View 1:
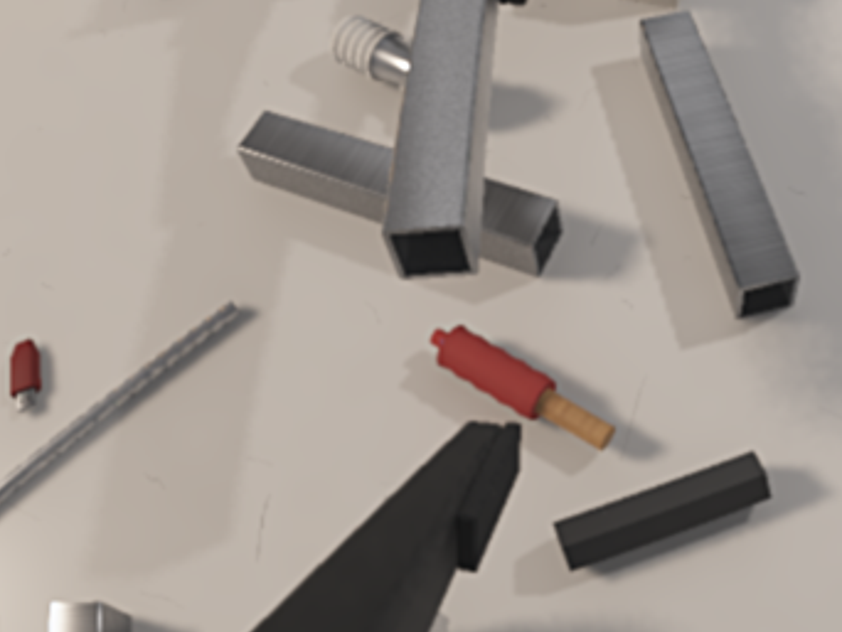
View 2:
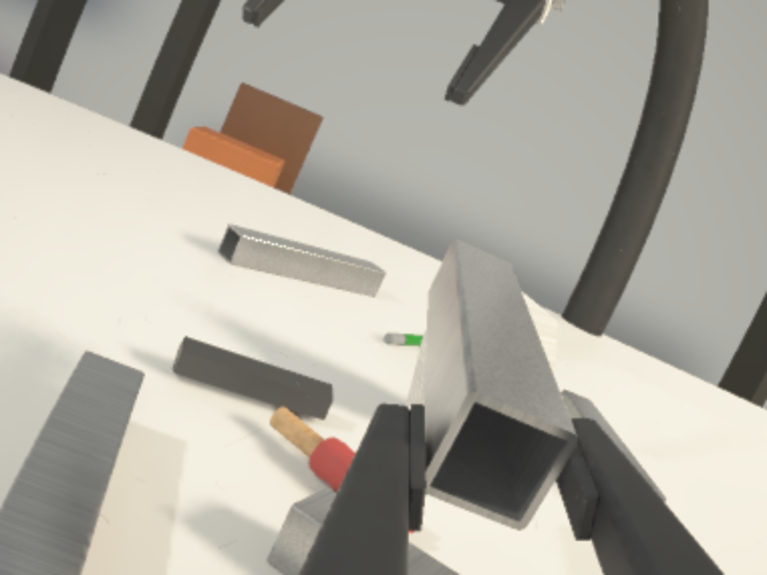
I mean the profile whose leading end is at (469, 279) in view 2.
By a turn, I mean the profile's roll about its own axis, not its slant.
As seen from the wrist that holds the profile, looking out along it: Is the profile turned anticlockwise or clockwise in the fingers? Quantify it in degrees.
clockwise, 19.5°
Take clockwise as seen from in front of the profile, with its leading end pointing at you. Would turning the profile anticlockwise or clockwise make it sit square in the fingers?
clockwise
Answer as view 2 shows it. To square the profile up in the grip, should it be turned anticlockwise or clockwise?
anticlockwise
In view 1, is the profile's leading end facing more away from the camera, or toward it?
toward
